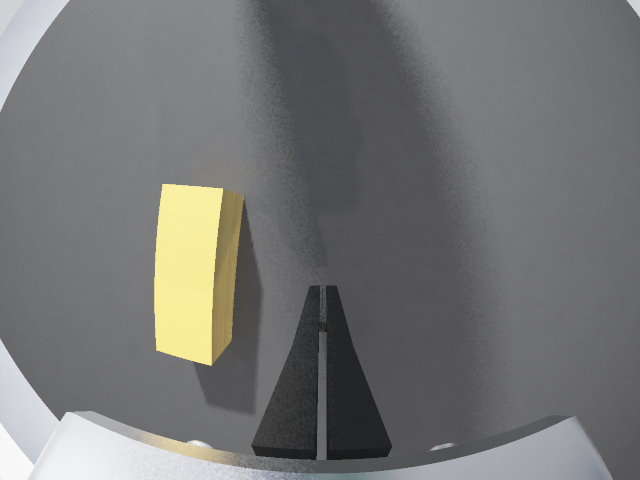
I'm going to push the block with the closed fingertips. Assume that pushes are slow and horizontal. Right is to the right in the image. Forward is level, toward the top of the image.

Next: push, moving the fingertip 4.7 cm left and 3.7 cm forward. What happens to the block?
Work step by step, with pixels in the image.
The push goes from [323, 289] to [208, 196].
In the image, it goes mostly left.
The center of mass is at [197, 272]. Projected to the push's height, it's at [201, 270].
The push's line passes above the center of mass.
Pushing left, above the center of mass, turns it counterclockwise.
Answer: It slides, and turns counterclockwise by about 25° (seen from above).
